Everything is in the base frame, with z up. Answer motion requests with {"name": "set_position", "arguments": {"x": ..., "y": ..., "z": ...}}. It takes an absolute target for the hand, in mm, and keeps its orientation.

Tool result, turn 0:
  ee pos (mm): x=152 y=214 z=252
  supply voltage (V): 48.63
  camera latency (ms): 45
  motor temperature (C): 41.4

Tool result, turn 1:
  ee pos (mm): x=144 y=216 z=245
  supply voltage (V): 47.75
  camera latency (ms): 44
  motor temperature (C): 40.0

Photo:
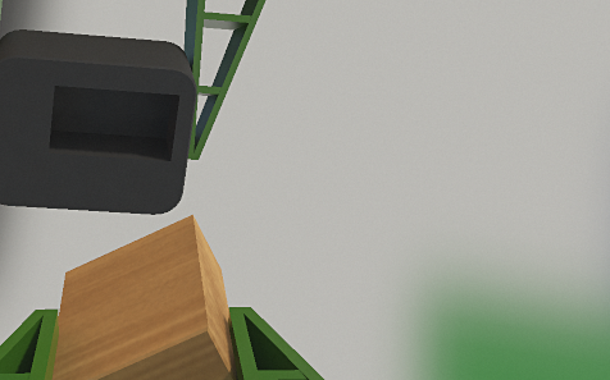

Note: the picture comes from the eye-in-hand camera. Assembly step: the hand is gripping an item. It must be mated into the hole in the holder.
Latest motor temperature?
40.0 C

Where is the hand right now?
x=144 y=216 z=245
